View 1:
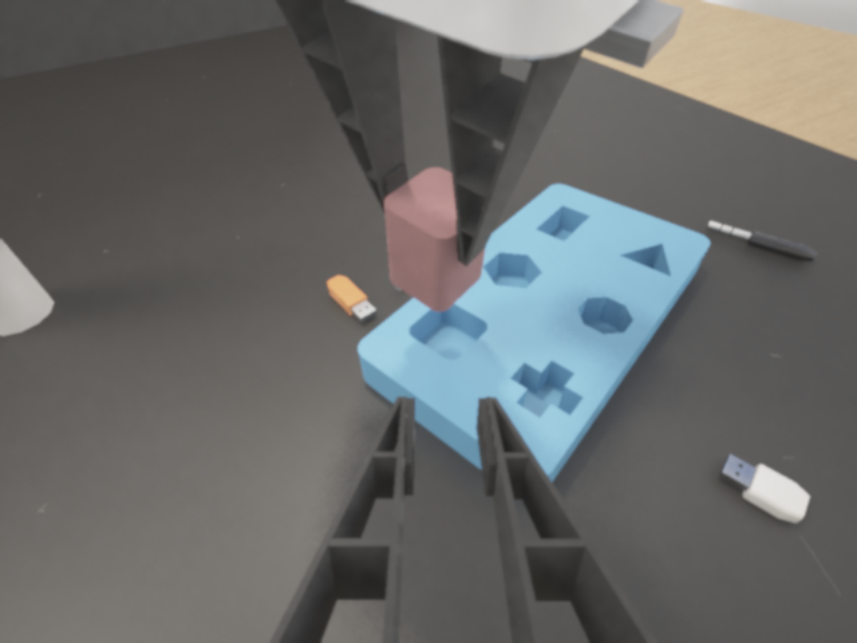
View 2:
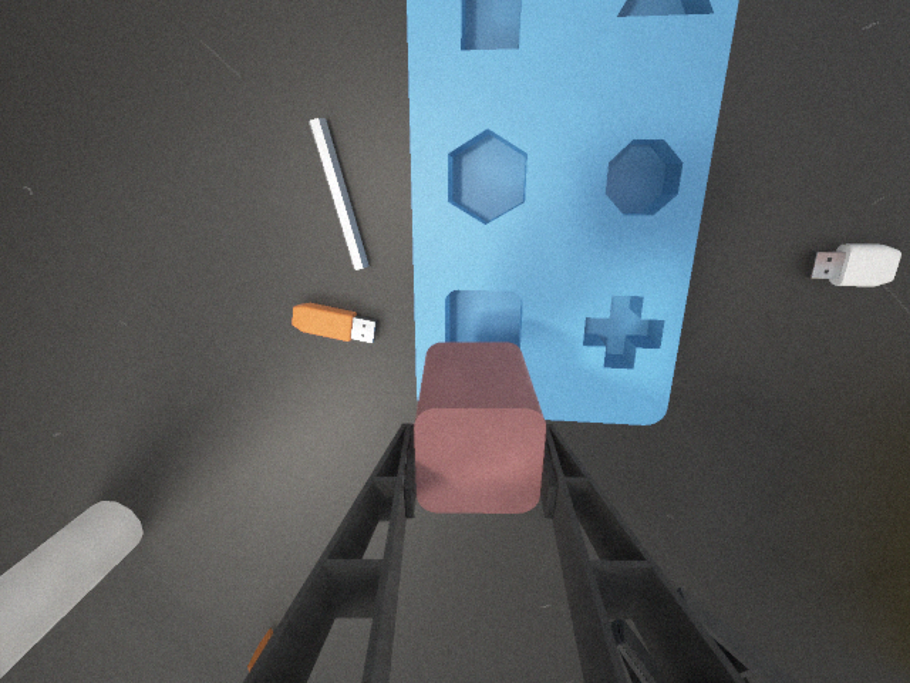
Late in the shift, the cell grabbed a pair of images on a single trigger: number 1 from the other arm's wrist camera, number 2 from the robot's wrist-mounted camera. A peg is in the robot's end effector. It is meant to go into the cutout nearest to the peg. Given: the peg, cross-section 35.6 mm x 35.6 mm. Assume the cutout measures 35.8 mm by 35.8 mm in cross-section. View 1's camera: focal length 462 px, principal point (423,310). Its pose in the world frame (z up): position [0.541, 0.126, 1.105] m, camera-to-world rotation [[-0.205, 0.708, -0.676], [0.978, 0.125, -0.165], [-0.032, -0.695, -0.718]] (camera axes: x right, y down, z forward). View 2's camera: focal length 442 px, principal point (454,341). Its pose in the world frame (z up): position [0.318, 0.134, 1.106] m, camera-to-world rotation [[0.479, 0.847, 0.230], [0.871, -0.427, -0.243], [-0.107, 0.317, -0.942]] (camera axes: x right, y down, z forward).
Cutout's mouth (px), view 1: (448,328)
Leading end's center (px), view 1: (435,275)
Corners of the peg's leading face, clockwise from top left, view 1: (384,278), (431,239), (486,272), (440,316)
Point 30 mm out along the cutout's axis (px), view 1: (448,290)
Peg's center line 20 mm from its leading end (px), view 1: (437,246)
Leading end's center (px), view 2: (473,385)
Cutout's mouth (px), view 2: (482,328)
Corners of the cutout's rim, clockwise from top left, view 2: (444,289), (523,291), (519,365), (444,362)
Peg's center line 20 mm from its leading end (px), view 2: (475,414)
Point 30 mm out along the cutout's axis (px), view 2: (479,349)
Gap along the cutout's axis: 45.9 mm
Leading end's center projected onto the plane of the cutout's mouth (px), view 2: (480,345)
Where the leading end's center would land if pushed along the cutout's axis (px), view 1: (436,336)

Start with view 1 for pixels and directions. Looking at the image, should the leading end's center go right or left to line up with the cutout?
Right

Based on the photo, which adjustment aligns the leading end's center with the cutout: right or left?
Right

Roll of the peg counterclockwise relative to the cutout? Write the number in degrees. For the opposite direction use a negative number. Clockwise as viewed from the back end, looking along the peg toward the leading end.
0.0

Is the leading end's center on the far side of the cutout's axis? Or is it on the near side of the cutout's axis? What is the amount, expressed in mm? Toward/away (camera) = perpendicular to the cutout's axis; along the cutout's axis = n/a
Near side, 6.1 mm

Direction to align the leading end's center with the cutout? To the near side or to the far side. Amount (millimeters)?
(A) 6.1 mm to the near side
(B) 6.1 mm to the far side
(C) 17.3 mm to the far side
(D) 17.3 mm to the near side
B

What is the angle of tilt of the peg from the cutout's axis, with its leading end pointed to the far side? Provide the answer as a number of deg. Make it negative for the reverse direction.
6.5

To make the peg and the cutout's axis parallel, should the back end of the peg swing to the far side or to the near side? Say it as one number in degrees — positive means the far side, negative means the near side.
6.5

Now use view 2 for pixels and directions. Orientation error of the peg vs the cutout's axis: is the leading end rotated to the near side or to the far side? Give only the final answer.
Near side

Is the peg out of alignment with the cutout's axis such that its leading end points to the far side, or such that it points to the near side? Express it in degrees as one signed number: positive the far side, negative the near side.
-2.8

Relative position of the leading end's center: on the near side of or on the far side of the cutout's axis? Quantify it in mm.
Far side, 8.8 mm

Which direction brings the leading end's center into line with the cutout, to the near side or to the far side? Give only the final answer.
Near side
